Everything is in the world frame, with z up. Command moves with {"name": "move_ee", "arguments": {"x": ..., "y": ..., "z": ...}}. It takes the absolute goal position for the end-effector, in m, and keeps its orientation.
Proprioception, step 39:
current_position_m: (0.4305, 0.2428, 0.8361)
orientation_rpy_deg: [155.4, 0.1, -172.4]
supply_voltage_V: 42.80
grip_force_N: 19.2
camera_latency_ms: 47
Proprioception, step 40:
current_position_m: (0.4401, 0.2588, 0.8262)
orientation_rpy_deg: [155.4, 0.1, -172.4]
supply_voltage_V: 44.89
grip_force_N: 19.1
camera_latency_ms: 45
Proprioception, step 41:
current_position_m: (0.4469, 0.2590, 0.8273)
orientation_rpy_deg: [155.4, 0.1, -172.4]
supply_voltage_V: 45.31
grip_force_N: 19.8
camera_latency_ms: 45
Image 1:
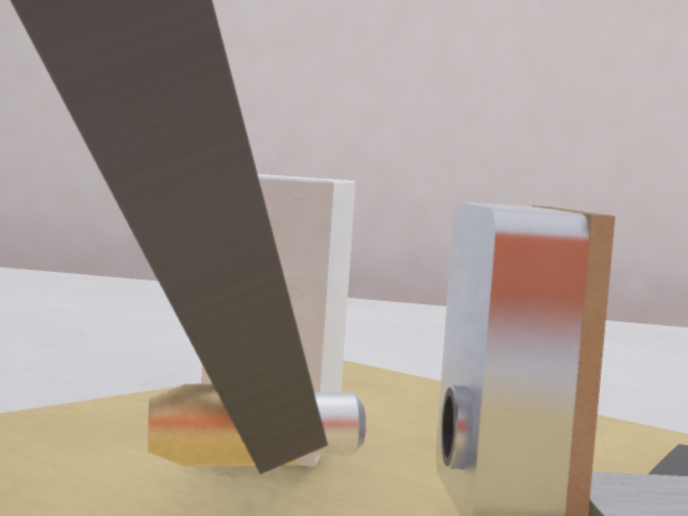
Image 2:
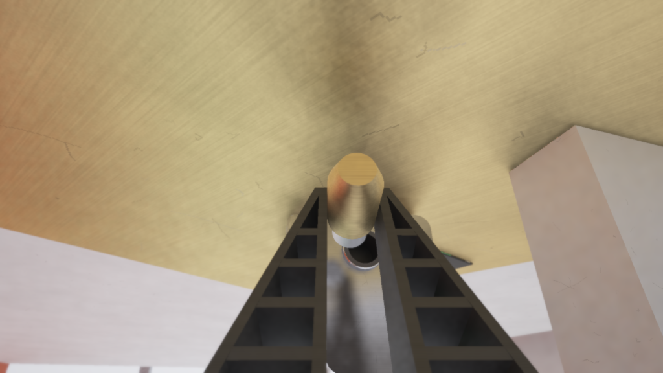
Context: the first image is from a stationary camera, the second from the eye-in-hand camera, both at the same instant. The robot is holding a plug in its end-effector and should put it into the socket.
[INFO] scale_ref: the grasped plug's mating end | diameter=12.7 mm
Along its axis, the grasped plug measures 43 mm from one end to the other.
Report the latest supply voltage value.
45.31 V
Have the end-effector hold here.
{"name": "move_ee", "arguments": {"x": 0.4469, "y": 0.2590, "z": 0.8273}}
